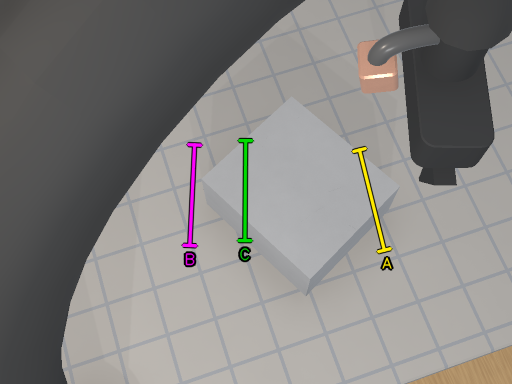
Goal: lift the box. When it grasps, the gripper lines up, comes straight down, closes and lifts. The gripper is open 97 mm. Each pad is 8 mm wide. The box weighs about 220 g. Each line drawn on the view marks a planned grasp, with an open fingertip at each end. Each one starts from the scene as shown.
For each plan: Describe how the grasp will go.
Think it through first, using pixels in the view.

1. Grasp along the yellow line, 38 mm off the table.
Open fingertips: (359, 149) and (384, 250)
Way in: clear.
The fingers overlap it by 22 mm from their tips.
They meet a corner or a slope.
That's too steep for friction to hold.
Answer: It slips out as the fingers close.

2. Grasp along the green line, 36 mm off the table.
Open fingertips: (244, 240) and (245, 140)
Way in: clear.
The fingers overlap it by 24 mm from their tips.
They meet a corner or a slope.
That's too steep for friction to hold.
Answer: It slips out as the fingers close.
